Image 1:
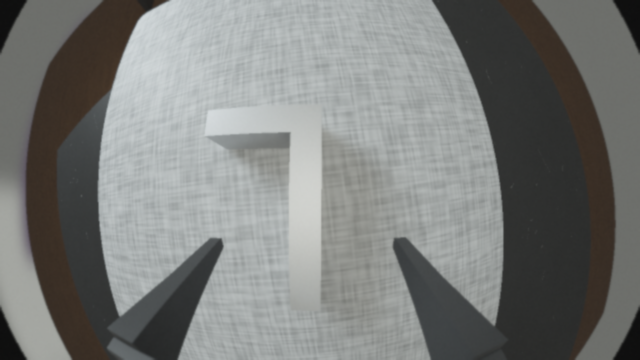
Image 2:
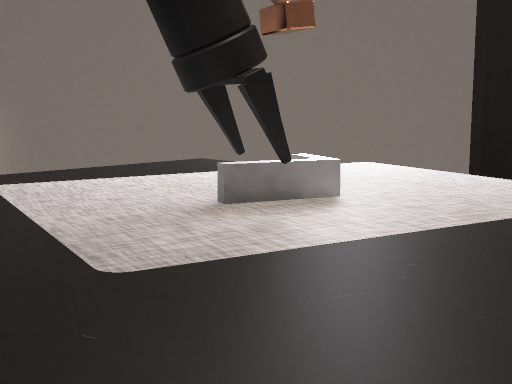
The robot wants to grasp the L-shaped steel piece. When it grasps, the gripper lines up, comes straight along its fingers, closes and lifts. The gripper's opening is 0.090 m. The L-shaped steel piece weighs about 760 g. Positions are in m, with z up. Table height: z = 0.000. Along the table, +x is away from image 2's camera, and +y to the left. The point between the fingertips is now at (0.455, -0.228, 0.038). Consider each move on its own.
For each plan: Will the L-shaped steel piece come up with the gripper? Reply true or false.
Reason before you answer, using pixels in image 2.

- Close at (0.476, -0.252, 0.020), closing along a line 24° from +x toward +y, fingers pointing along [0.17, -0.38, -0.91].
Open fingertips: (267, 170) and (312, 180)
Their height above the table: 0.020 m
Way in: clear.
The fingers overlap it by 0.018 m from their tips.
Width at the pads: 0.017 m
Once gripped, the pads press on it head-on.
Weight: about 760 g
Center of mass: (290, 177)
The pads can hold that.
Answer: true

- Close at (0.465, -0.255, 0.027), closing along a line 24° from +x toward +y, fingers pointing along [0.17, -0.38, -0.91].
Open fingertips: (270, 164) and (316, 173)
Their height above the table: 0.027 m
Way in: clear.
The fingers overlap it by 0.010 m from their tips.
Width at the pads: 0.016 m
Once gripped, the pads press on it head-on.
Weight: about 760 g
Center of mass: (290, 177)
The pads can hold that.
Answer: true

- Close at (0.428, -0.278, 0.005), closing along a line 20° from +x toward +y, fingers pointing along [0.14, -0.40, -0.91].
Open fingertips: (299, 191) and (345, 207)
Their height above the table: 0.005 m
Way in: a finger hits the L-shaped steel piece at (281, 160).
Answer: false

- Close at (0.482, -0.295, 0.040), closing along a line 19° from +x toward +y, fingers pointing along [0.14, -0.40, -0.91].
Open fingertips: (313, 150) and (356, 157)
Their height above the table: 0.040 m
Way in: clear.
Between the pads: nothing. They close 0.004 m short of it.
Answer: false

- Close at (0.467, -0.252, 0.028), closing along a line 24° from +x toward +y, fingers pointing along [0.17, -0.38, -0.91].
Open fingertips: (267, 163) and (313, 173)
Their height above the table: 0.028 m
Way in: clear.
The fingers overlap it by 0.009 m from their tips.
Width at the pads: 0.016 m
Once gripped, the pads press on it head-on.
Weight: about 760 g
Center of mass: (290, 177)
The pads can hold that.
Answer: true

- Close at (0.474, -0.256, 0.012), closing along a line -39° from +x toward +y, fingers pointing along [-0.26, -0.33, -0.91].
Open fingertips: (262, 189) and (318, 179)
Their height above the table: 0.012 m
Way in: a finger hits the L-shaped steel piece at (310, 155).
Answer: false
